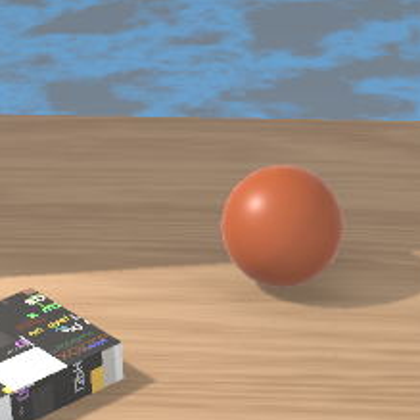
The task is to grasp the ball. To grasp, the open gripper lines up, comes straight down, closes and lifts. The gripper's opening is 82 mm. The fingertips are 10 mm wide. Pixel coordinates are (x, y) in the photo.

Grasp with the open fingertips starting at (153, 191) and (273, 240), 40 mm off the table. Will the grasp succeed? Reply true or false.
false
